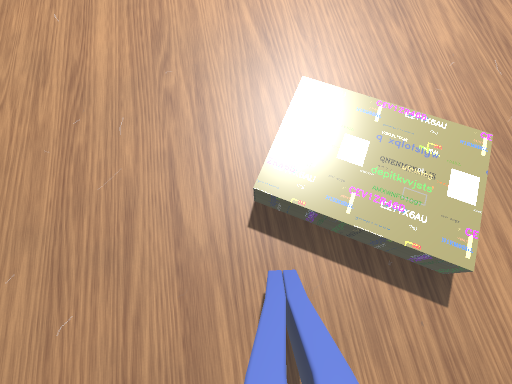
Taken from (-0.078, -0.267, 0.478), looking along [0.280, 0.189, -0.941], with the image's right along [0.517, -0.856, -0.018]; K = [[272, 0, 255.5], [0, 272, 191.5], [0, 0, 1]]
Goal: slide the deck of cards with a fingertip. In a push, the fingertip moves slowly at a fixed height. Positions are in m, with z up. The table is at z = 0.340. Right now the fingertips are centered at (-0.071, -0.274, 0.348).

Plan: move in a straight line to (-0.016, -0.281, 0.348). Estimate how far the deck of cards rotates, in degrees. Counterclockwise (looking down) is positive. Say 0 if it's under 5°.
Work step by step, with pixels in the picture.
The push goes from (282, 285) to (347, 193).
In the picture, it goes mostly up.
The center of mass is at (368, 168).
The push's line passes through the center of mass.
Pushing up, through the center of mass, slides it with almost no turn.
Answer: 0

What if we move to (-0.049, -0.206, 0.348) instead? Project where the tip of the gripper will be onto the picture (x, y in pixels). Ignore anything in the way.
(189, 174)

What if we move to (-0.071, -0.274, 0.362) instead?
(284, 284)
